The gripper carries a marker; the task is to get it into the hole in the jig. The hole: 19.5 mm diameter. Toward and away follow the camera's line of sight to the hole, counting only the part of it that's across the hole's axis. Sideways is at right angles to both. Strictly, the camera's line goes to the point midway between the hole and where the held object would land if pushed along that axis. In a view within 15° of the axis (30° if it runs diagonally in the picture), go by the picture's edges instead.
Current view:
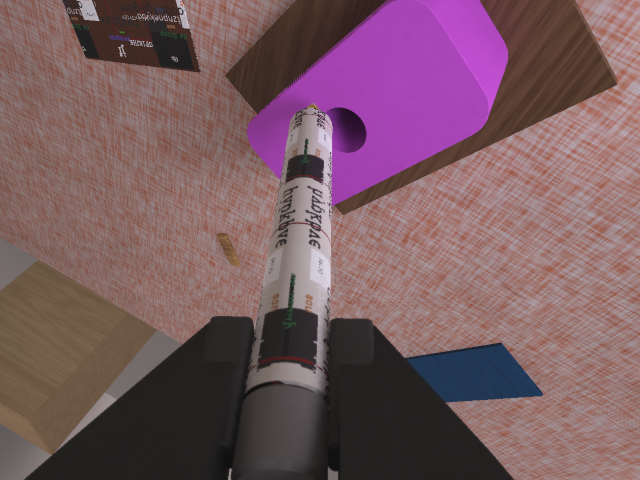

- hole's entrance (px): [342, 130]
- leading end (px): [313, 104]
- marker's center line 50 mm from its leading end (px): [306, 176]
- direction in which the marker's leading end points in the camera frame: [0.03, -0.65, 0.76]
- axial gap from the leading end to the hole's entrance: 3 mm
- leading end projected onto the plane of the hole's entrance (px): [315, 101]
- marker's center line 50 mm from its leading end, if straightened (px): [245, 176]
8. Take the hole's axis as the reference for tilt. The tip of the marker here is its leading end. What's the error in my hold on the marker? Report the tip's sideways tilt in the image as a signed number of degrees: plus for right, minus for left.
-16°
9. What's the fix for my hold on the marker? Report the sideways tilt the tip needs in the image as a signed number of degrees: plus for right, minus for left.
16°
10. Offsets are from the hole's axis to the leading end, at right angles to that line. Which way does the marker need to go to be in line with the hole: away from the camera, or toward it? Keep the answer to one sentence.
It needs to go away from the camera.
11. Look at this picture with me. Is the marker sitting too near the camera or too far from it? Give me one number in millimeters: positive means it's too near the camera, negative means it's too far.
+1 mm
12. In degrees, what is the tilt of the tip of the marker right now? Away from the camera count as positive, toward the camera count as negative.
+16°
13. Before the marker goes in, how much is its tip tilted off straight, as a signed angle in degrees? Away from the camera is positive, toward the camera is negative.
+16°
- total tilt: 23°
